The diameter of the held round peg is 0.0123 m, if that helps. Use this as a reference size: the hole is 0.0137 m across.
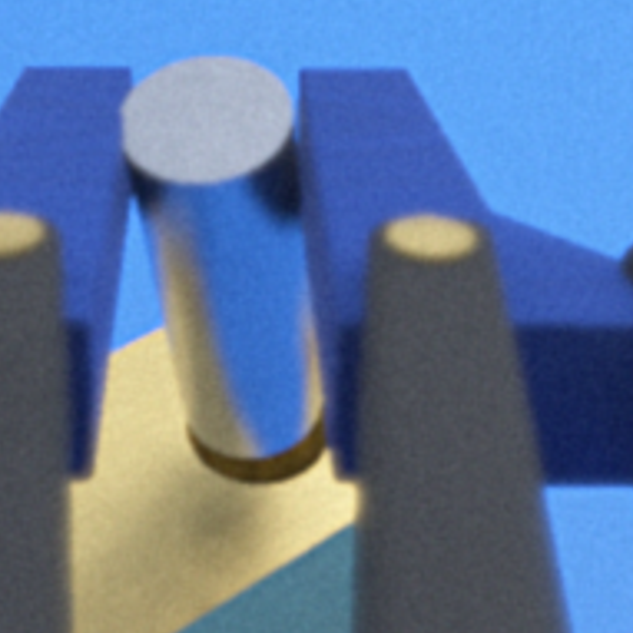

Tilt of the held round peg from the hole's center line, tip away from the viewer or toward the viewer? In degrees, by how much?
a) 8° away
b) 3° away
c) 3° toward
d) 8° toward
a
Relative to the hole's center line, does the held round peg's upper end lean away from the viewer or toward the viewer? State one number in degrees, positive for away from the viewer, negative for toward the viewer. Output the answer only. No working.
-8
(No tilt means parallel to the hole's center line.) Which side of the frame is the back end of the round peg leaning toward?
Left
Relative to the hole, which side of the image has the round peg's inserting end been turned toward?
Right
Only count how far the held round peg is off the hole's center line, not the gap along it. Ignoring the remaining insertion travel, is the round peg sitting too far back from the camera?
No.
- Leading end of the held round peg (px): (251, 395)
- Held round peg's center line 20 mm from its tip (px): (227, 251)
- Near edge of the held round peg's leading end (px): (250, 457)
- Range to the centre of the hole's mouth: 14.1 cm
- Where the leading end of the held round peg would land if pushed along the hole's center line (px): (249, 466)
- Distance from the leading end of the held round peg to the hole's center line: 4.8 mm
